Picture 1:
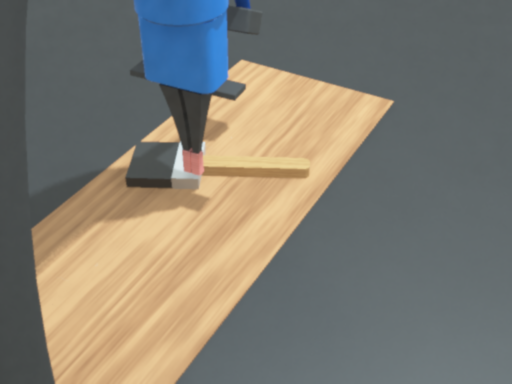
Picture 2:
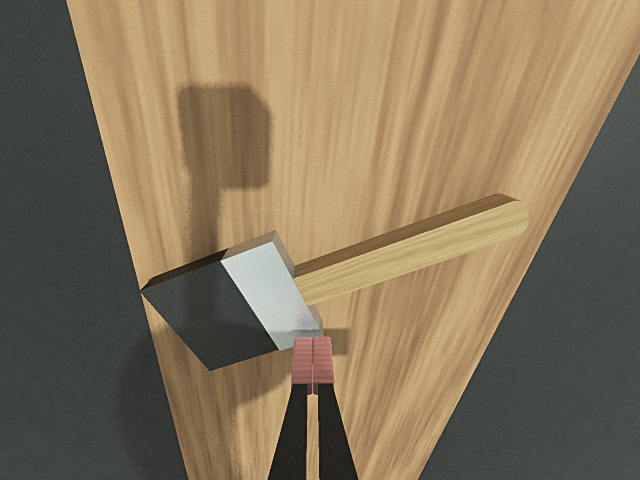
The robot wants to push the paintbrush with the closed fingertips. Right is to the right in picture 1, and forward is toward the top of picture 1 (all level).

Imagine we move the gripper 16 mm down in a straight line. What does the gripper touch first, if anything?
The paintbrush
